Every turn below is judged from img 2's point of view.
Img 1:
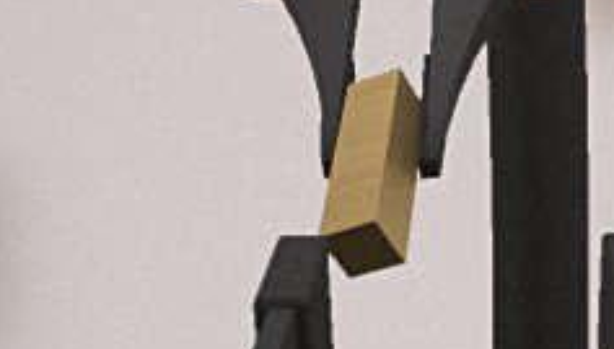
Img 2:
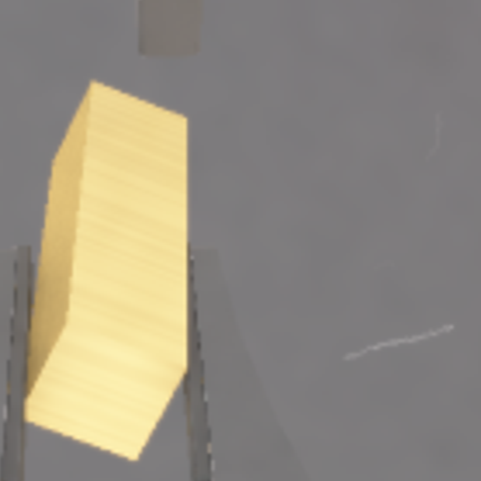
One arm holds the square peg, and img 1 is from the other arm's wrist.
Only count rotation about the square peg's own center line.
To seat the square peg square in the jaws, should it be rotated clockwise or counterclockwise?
Counterclockwise
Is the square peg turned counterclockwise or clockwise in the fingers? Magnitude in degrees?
Clockwise, 23.8 degrees
